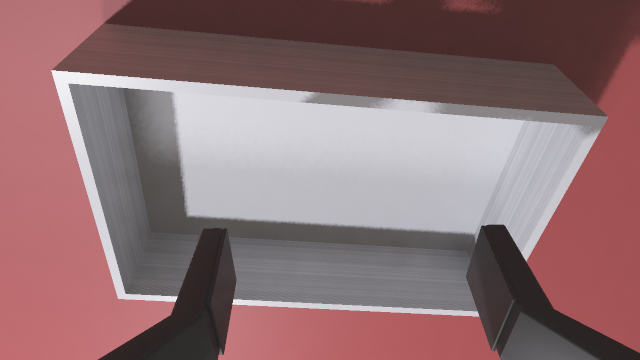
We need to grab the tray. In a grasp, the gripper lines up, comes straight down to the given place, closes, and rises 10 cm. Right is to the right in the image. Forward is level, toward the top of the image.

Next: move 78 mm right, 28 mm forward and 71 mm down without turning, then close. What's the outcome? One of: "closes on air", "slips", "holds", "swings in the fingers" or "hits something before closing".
hits something before closing

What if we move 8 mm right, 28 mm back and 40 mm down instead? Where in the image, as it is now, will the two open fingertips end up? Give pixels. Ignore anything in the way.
[274, 226] and [448, 224]

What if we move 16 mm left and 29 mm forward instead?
[151, 176] and [431, 172]
